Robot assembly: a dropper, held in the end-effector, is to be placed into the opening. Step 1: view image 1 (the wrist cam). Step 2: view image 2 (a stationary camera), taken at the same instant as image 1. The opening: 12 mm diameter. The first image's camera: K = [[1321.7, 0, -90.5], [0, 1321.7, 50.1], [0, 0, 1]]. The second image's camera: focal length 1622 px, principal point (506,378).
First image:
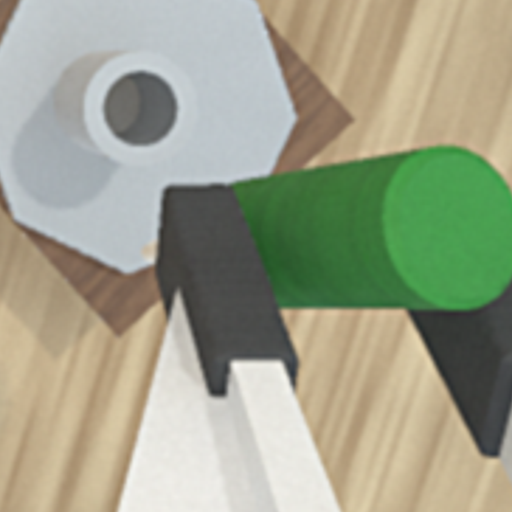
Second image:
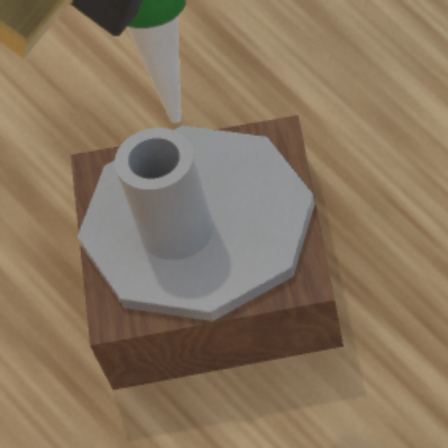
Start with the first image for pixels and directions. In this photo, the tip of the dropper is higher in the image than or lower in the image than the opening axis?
lower

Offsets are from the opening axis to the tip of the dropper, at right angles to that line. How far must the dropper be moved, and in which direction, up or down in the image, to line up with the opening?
17.8 mm up

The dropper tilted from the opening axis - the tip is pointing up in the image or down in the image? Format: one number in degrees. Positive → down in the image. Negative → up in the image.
11

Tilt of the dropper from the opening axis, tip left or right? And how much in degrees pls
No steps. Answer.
left, 13°

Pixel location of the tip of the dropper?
(148,252)

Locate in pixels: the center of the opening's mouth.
(140,108)

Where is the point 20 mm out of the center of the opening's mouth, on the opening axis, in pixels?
(173,115)

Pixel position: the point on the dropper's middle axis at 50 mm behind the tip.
(377,232)

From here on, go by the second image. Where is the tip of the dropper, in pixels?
(175,119)

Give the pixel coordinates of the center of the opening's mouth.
(153,158)

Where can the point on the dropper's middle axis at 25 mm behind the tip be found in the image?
(150,15)

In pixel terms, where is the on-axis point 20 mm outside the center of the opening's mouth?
(135,102)

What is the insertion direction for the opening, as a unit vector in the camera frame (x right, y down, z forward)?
[0.01, 0.51, 0.86]

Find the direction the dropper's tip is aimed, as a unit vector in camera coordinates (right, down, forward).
[0.06, 0.73, 0.68]

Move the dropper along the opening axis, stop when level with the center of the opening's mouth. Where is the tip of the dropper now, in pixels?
(201,207)

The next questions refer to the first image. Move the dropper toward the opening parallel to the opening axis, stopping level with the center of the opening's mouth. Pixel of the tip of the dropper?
(101,222)

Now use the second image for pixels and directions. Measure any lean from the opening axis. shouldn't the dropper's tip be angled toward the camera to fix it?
no

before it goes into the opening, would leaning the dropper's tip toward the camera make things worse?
yes
